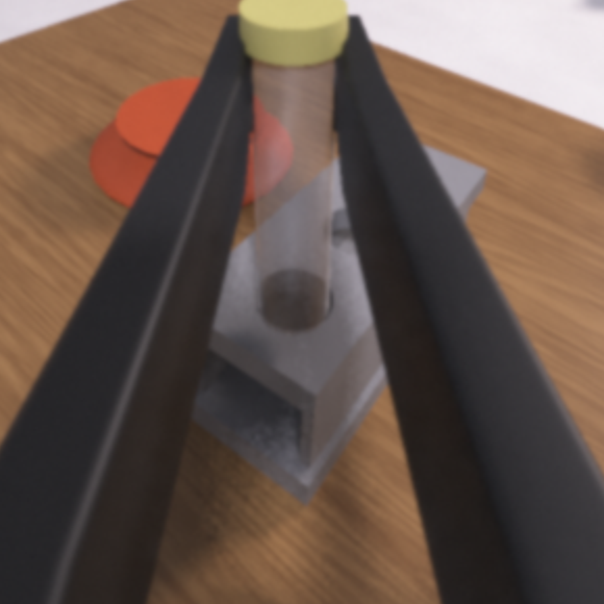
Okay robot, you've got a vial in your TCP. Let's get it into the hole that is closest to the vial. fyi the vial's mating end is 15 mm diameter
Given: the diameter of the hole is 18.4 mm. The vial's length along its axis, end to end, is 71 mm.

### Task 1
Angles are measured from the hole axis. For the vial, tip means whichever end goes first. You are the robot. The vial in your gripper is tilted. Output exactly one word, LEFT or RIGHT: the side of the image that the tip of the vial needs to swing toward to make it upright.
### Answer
LEFT
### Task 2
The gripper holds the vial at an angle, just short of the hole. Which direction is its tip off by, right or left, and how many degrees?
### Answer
Right, 2.2 degrees
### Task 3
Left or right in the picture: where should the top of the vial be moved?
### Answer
Right
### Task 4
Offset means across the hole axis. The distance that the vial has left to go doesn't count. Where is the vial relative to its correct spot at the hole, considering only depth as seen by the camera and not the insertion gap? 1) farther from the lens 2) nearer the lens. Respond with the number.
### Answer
2
